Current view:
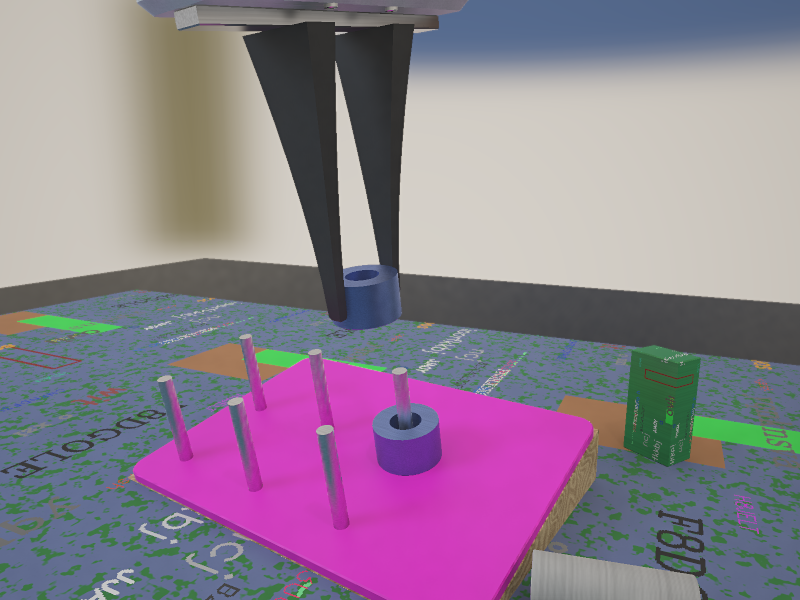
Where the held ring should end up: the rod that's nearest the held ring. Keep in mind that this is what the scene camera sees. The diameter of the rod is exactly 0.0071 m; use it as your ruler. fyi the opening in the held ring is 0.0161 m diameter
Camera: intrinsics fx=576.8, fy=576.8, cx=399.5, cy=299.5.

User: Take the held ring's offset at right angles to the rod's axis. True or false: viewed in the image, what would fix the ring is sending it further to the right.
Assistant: True

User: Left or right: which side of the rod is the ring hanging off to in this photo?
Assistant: left

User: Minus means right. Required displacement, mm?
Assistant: -12.0 mm

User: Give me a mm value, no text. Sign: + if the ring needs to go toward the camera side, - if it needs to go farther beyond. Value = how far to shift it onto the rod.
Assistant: 8.1

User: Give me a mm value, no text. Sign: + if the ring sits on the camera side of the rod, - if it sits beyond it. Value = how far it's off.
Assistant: -8.1
